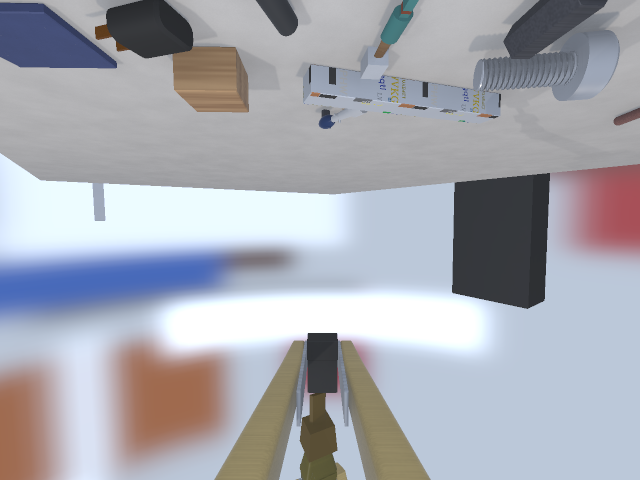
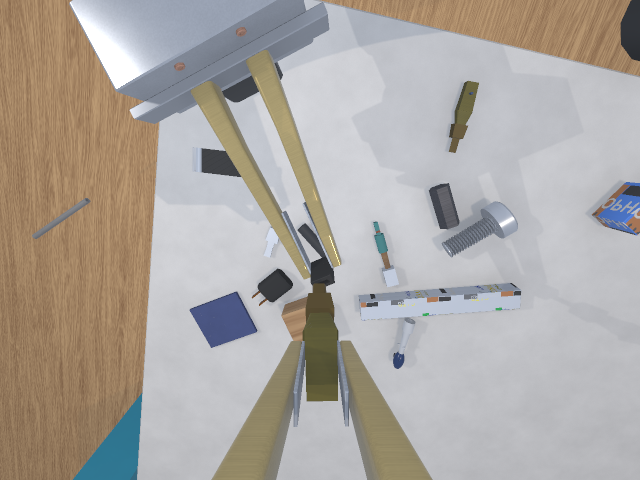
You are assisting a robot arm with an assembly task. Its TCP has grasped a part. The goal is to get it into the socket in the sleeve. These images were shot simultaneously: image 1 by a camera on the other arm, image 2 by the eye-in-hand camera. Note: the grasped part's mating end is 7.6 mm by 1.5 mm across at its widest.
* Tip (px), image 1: (318, 393)
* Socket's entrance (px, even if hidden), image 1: (322, 388)
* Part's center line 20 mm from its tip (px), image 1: (318, 431)
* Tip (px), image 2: (319, 284)
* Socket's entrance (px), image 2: (322, 283)
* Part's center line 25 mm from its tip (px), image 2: (319, 314)
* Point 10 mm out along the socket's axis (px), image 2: (323, 293)
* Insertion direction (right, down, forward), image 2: [-0.02, -0.40, 0.92]
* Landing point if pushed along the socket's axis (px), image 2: (319, 282)
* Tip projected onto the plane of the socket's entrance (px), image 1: (318, 389)

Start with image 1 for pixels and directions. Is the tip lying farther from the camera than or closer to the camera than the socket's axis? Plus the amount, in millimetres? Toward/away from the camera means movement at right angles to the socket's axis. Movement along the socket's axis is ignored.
1 mm closer

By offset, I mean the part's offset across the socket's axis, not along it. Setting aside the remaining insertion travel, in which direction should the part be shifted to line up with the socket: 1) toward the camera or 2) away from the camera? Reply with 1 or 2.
2

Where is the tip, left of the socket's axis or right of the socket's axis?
Left

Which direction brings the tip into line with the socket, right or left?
Right

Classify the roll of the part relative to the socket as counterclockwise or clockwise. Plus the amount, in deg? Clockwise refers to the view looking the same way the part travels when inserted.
24° clockwise

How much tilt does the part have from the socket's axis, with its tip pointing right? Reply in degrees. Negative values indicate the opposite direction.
0

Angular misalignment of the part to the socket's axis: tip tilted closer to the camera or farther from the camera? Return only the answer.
Closer

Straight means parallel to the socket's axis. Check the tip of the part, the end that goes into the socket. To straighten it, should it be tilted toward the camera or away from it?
Away from it
